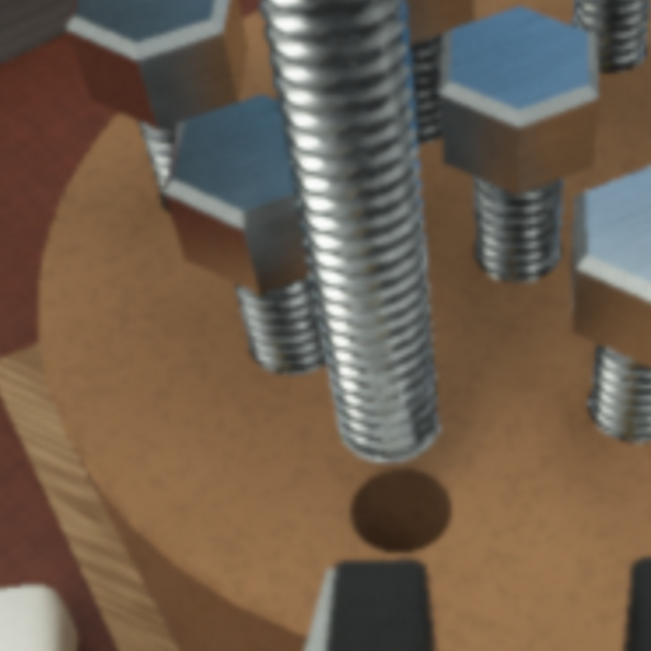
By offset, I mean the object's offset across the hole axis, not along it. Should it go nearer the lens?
Yes

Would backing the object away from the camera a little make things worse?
Yes

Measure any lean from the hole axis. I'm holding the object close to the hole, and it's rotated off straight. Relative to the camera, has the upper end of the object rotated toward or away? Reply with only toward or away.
away

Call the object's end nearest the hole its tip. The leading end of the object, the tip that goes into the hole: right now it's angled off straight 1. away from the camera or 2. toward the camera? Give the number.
2

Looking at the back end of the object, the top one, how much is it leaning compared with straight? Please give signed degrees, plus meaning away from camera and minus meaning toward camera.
+3.4°
